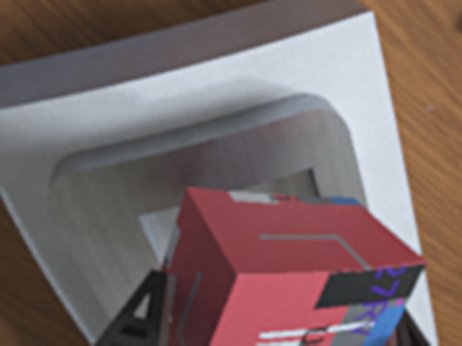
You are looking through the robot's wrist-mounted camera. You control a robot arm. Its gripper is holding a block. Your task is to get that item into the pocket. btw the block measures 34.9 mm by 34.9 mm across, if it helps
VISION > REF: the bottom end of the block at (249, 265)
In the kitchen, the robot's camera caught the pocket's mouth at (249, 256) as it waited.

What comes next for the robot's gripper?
Swing the block's rear end 10.7° left and 2.2° towards the camera, pivoting on its leading end. Turn it 33.1° counterclockwise, as seen from its rear end. Move the block 15.6 mm away from the camera. Then slide it straight in.
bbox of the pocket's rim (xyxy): [137, 167, 346, 327]
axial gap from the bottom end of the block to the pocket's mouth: 20.2 mm
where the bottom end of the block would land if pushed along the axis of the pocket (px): (231, 209)
